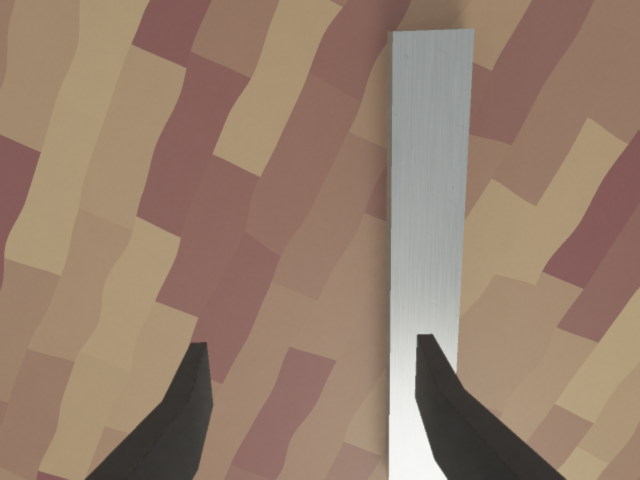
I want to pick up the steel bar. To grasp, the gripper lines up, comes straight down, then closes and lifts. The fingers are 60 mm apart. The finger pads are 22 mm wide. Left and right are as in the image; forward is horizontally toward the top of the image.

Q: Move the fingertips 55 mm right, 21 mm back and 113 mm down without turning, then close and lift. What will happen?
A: It's held firmly, and lifts cleanly.
